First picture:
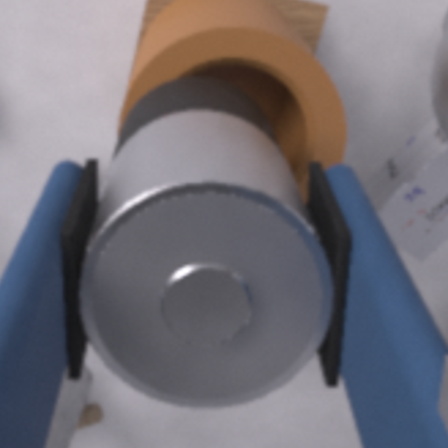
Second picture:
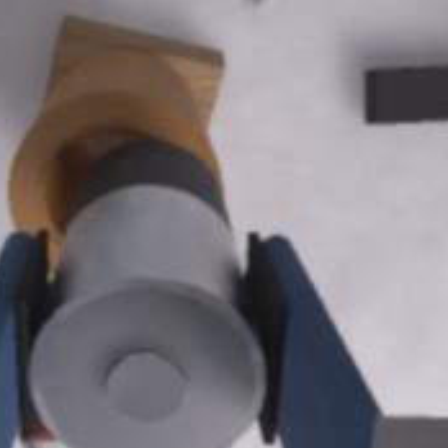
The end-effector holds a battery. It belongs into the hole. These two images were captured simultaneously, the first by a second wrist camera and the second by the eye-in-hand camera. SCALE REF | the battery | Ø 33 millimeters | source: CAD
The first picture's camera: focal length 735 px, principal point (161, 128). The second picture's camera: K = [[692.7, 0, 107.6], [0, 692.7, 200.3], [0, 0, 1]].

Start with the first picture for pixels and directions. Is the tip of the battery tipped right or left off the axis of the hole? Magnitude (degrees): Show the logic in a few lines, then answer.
Tip at (195, 153)
50 mm back along its center line: (203, 262)
If it were straight, that would be at (198, 274)
The difference has a component of 6.0 px right
At about 6.98 px/mm, that's 6.0 / 6.98 = 0.9 mm
Its back end leans asin(0.9 / 50) = 1° that way, so its tip points left
So: 1 degree left

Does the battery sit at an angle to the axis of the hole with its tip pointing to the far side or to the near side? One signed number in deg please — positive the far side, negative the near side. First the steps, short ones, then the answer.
If it were straight, the battery would be seen about 20° from end-on
It's seen about 18° from end-on
Its back end leans 20 - 18 = 2° to the near side, so its tip points to the far side
So: 2
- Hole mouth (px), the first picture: (231, 139)
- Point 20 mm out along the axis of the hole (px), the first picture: (236, 174)
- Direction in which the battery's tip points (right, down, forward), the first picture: [0.02, -0.28, 0.96]
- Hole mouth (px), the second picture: (114, 197)
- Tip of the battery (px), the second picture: (148, 211)
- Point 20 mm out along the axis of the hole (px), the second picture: (111, 230)
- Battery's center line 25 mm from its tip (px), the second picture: (148, 263)
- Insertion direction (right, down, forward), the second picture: [0.05, -0.34, 0.94]
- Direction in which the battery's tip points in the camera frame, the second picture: [0.06, -0.38, 0.92]
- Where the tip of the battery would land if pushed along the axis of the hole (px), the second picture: (148, 198)
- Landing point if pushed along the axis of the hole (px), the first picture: (195, 139)
